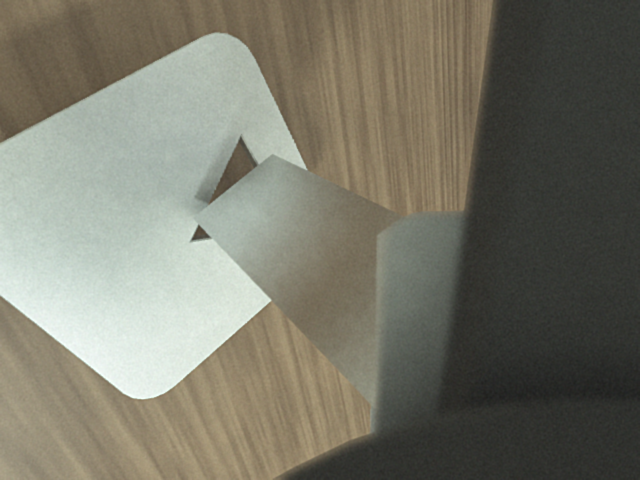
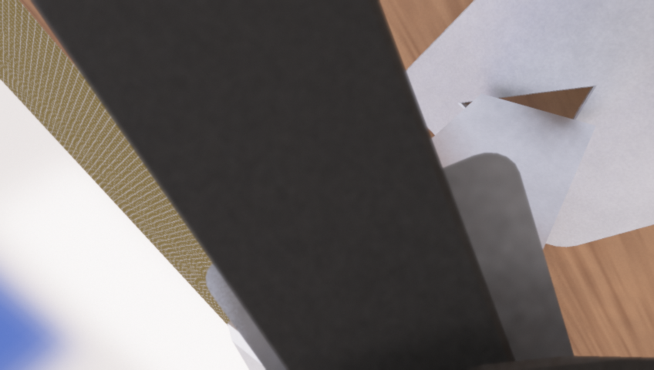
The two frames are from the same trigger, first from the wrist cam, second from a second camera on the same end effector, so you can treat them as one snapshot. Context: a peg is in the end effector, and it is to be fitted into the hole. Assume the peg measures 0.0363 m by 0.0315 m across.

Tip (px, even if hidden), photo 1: (247, 204)
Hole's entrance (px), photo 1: (244, 202)
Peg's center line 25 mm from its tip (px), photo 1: (281, 230)
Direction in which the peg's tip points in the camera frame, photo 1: [-0.58, -0.39, 0.71]
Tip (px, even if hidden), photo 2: (525, 135)
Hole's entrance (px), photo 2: (525, 127)
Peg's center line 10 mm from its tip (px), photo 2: (516, 146)
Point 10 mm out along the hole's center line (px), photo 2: (517, 142)
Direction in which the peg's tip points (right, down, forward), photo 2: [0.60, -0.48, 0.65]
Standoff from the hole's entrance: 5.4 mm
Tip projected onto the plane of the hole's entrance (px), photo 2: (529, 127)
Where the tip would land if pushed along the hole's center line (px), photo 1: (241, 202)
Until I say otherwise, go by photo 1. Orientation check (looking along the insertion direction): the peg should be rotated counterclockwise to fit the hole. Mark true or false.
True
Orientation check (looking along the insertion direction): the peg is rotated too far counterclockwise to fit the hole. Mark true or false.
False
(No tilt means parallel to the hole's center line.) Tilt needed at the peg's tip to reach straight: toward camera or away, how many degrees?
Away, 3.8°
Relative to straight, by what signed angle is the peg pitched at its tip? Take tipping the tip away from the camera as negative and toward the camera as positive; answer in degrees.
+3.8°
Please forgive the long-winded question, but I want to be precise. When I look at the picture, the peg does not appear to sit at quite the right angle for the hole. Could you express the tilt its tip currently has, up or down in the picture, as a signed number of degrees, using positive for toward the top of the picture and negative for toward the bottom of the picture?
+7.6°
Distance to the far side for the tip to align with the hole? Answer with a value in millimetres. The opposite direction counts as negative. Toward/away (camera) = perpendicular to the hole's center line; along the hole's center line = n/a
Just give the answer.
1.1
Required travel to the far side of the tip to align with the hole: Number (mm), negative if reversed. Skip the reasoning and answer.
1.1
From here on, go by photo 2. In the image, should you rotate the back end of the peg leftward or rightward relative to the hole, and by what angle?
Rightward, 4.2°
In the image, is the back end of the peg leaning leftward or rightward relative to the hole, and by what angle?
Leftward, 4.2°
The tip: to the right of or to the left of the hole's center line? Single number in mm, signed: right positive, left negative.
1.1
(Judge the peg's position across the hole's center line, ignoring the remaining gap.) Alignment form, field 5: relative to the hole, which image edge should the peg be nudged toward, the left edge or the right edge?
Left edge
